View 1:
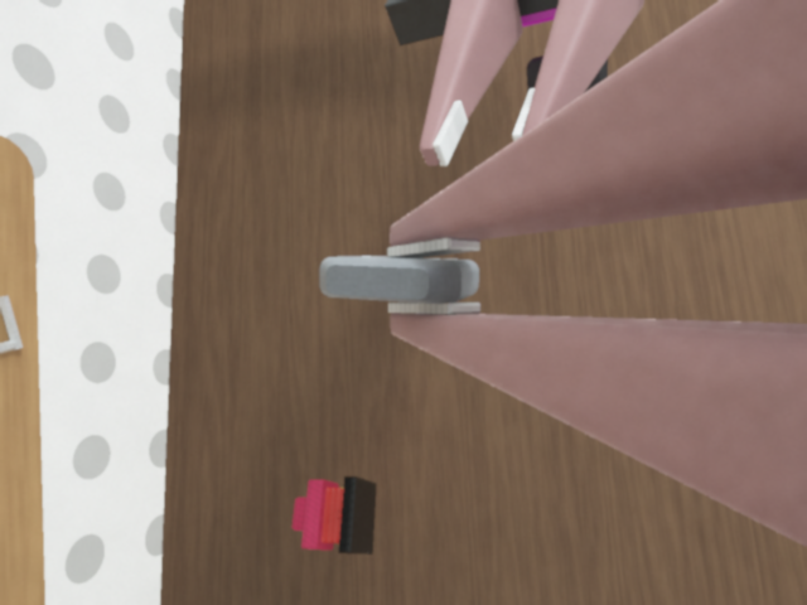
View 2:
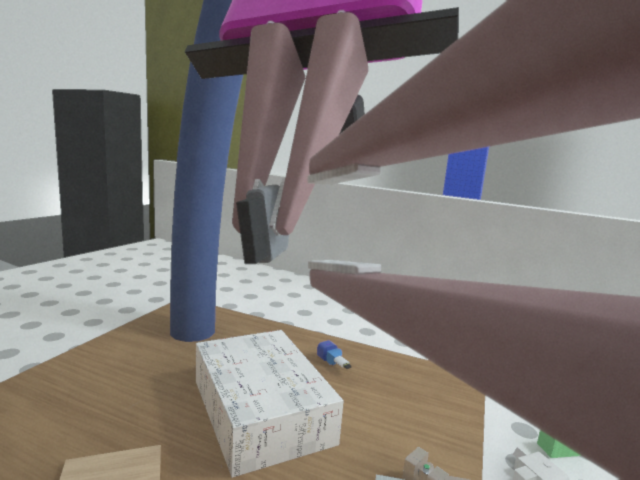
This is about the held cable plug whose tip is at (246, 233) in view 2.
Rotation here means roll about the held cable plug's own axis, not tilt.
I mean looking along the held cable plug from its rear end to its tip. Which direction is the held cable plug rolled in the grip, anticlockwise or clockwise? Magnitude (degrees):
3.7° clockwise
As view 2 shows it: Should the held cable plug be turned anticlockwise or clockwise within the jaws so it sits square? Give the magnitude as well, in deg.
3.7° clockwise
